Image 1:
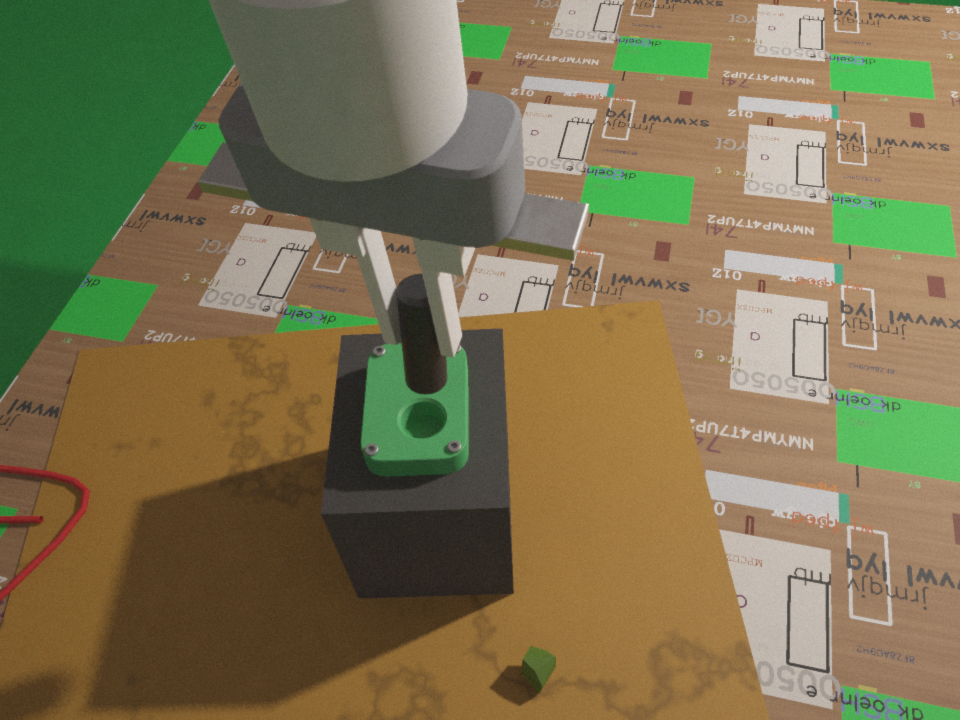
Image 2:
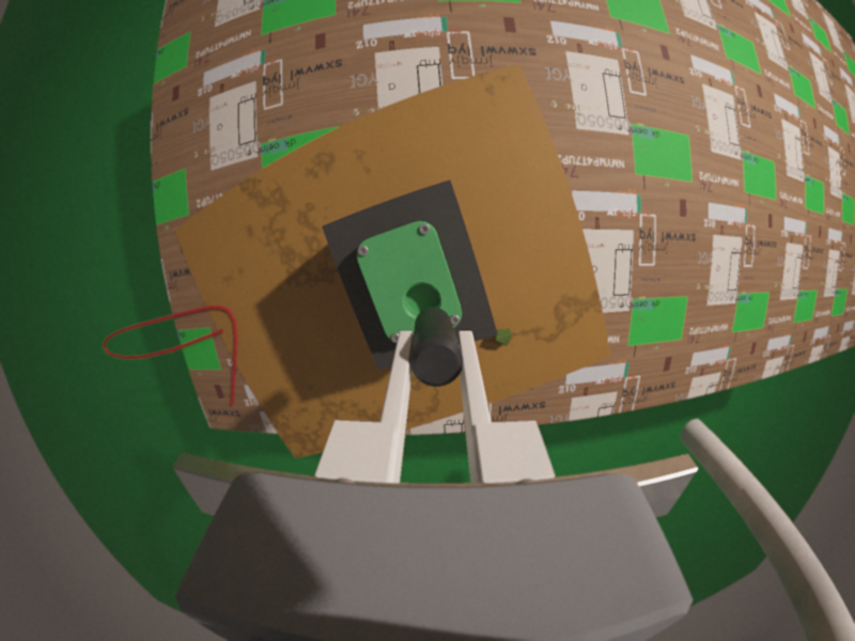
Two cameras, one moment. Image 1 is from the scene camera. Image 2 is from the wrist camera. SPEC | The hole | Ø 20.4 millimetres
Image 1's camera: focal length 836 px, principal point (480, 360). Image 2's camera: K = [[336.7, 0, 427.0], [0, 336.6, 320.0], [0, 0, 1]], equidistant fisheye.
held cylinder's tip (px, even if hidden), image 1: (426, 381)
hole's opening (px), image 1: (422, 418)
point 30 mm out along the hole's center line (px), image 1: (414, 380)
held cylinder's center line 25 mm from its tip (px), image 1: (423, 341)
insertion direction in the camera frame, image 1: [0.05, 0.60, 0.79]
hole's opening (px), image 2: (421, 301)
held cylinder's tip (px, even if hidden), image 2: (432, 324)
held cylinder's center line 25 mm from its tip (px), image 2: (434, 338)
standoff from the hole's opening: 34.7 mm
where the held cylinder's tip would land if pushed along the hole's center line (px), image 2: (433, 305)
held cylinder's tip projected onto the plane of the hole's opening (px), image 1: (434, 425)
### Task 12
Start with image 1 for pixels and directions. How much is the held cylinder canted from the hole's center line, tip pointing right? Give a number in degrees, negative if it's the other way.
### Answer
-3.9
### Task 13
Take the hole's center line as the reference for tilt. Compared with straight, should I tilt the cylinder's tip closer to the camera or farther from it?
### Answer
Farther from the camera.
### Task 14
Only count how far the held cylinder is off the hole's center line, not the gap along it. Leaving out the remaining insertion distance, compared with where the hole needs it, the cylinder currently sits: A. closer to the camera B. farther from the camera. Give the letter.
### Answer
A
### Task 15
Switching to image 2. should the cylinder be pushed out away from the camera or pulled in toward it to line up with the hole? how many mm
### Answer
pulled in toward the camera, 1.7 mm
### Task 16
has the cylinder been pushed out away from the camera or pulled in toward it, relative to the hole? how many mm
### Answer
pushed out away from the camera, 1.7 mm
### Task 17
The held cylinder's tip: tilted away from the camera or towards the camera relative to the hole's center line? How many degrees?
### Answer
4.8° away
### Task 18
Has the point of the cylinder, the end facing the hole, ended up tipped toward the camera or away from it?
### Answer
Away from it
